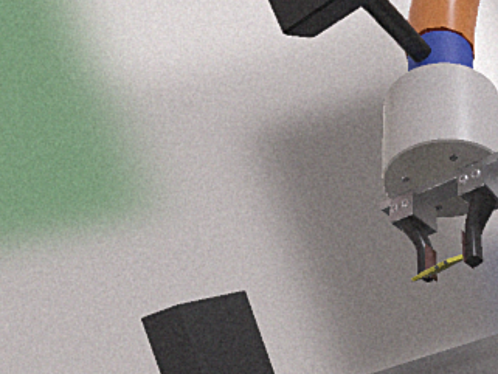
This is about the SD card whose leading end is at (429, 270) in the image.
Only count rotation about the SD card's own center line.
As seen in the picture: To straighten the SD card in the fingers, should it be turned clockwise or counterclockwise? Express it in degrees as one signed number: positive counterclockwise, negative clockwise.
-8
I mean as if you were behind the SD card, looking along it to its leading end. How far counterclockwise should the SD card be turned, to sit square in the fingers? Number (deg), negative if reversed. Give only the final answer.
8
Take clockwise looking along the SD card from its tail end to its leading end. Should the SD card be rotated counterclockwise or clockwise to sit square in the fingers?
counterclockwise
